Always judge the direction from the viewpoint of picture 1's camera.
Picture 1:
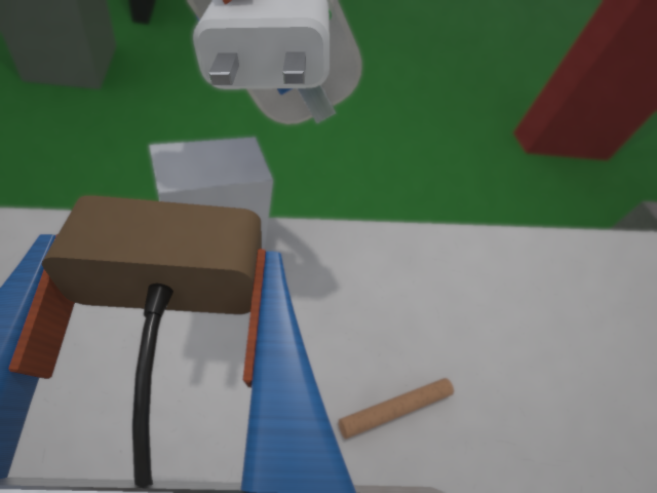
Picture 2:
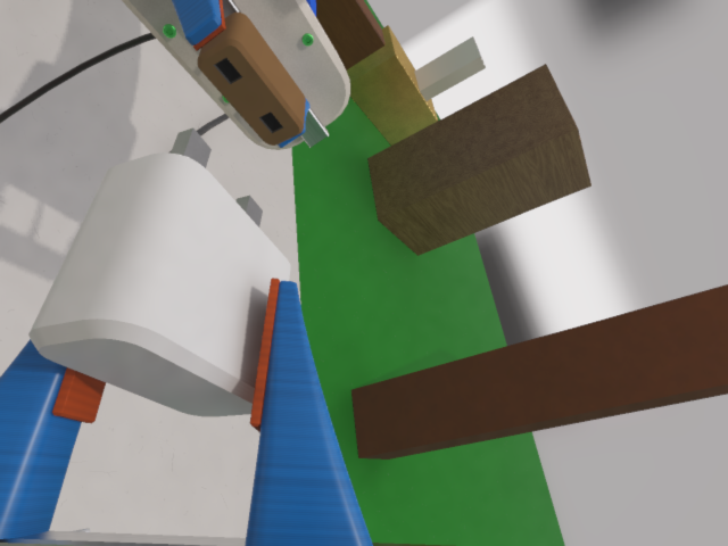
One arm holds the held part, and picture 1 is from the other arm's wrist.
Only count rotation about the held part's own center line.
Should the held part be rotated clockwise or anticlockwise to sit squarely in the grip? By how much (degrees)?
26.0° anticlockwise

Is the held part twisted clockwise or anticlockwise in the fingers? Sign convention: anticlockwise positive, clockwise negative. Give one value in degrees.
-26.0
